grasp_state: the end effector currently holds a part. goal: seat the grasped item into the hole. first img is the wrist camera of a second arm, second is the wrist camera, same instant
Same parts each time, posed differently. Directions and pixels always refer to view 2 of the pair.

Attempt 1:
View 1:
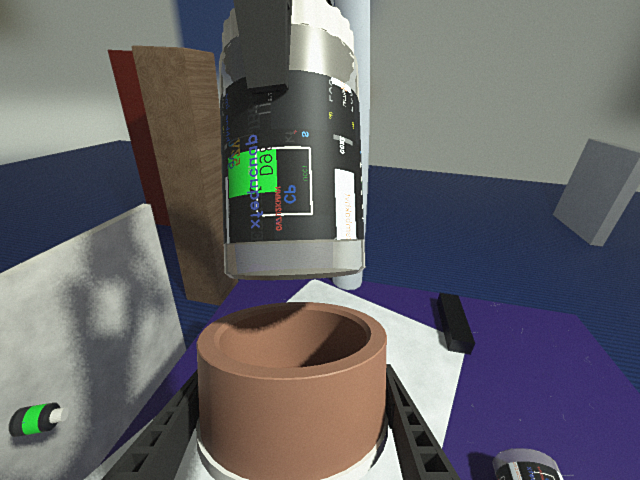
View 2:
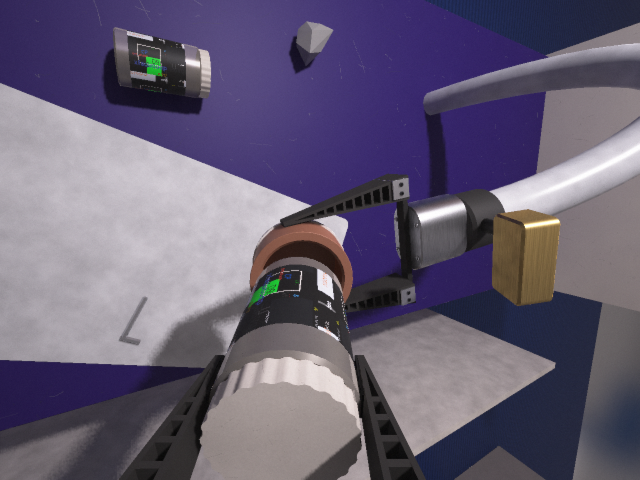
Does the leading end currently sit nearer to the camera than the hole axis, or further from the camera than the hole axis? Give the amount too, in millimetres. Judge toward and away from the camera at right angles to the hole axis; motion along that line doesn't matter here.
Nearer, 0.5 mm

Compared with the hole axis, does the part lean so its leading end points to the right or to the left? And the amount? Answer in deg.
Right, 6°

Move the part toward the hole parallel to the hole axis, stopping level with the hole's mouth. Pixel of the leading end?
(296, 281)

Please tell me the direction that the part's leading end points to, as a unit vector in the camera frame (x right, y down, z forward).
[-0.02, -0.34, 0.94]

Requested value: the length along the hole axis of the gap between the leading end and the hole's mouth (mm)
25.3 mm

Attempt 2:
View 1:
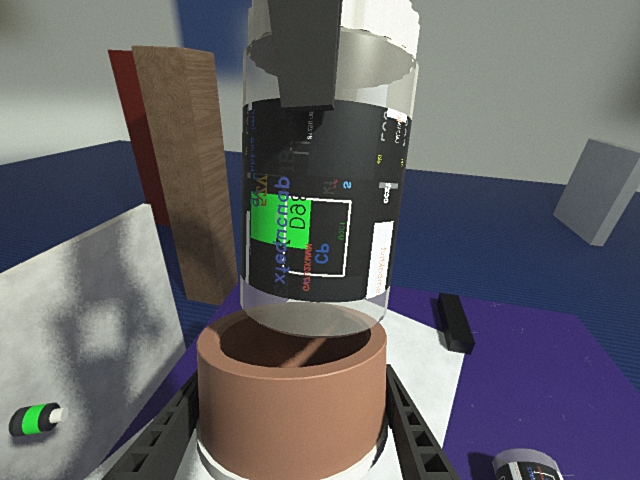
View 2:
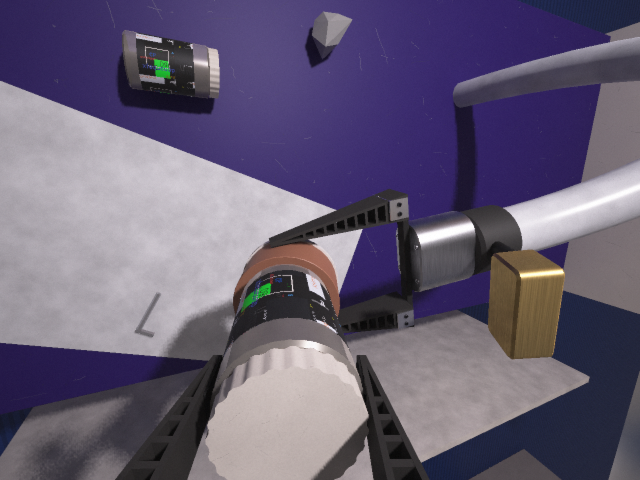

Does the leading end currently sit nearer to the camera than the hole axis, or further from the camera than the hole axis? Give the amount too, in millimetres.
Nearer, 9.4 mm

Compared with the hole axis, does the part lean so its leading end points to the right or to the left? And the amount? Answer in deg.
Left, 6°

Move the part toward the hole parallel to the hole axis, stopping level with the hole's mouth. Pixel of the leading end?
(287, 295)

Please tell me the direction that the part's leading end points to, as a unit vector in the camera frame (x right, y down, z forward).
[-0.13, -0.25, 0.96]

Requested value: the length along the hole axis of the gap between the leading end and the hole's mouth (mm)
13.4 mm

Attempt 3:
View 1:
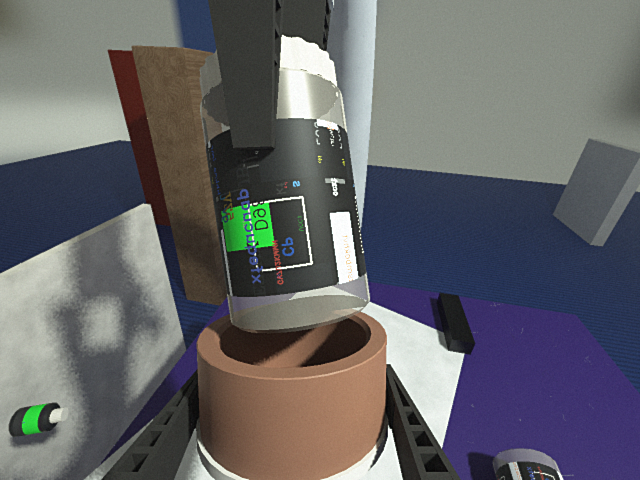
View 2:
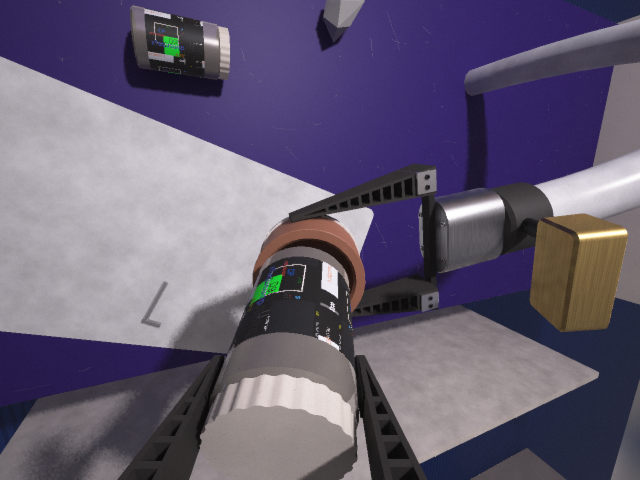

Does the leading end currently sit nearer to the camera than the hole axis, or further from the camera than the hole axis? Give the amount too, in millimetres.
Nearer, 2.6 mm

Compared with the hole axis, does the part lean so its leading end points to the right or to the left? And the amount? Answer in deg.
Right, 2°

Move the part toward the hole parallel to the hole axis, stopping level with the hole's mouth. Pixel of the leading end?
(304, 279)

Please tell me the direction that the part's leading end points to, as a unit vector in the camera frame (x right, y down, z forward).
[0.04, -0.48, 0.88]

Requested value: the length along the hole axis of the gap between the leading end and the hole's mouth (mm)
7.6 mm

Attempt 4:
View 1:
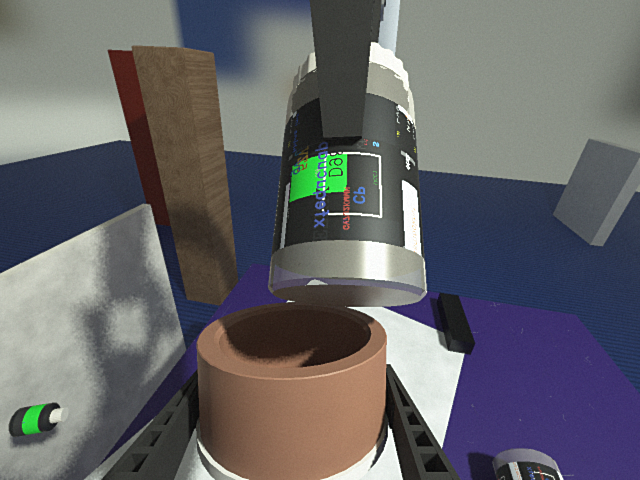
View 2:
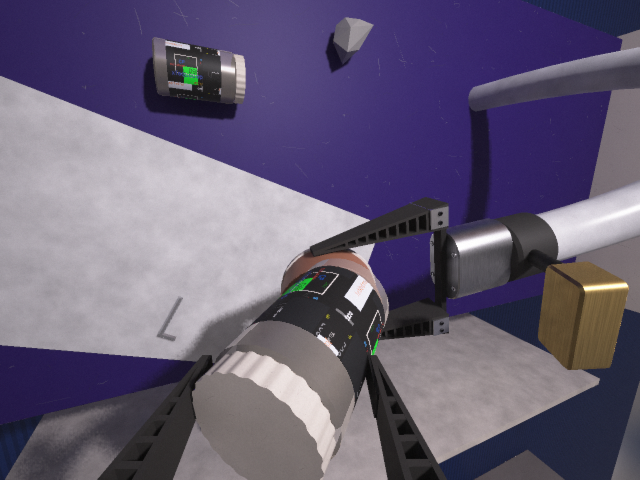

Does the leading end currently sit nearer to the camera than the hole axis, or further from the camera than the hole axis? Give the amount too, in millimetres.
Nearer, 22.9 mm

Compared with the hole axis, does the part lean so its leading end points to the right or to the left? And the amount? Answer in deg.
Right, 24°

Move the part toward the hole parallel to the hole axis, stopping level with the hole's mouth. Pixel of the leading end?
(341, 287)

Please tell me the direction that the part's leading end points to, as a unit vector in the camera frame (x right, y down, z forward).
[0.40, -0.33, 0.86]

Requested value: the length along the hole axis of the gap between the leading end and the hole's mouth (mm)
17.8 mm

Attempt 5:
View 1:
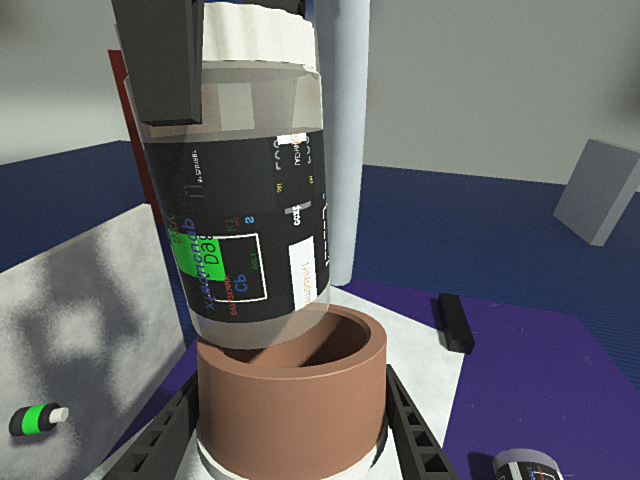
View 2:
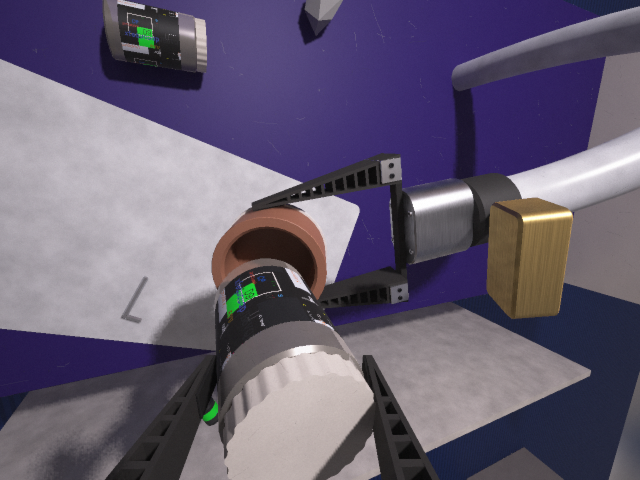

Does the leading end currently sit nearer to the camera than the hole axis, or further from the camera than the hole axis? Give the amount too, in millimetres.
Further, 16.6 mm

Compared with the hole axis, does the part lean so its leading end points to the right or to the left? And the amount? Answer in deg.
Left, 18°

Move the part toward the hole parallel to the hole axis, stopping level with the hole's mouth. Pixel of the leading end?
(264, 292)

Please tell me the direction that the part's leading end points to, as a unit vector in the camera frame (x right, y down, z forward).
[-0.34, -0.32, 0.88]

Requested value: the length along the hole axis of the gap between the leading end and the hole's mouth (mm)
10.0 mm
